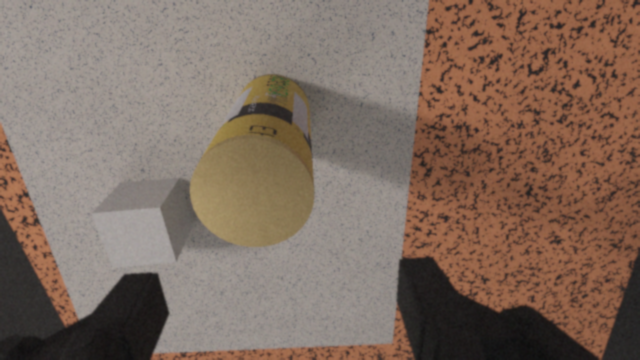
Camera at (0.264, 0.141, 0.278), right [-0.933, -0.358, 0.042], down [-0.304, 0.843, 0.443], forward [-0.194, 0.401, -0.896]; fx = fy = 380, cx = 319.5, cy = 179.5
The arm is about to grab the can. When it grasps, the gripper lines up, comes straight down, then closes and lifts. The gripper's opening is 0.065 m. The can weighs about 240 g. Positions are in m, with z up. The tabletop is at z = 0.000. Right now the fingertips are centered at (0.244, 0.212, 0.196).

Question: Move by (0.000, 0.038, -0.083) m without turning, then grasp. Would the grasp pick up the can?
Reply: No.

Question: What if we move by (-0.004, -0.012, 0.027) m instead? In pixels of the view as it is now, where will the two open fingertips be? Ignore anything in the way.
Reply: (152, 351) and (468, 332)

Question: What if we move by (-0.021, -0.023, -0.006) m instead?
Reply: (263, 236) and (493, 224)

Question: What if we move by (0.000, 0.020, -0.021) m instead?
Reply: (173, 291) and (358, 280)

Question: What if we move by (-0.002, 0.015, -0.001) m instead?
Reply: (163, 330) and (381, 317)
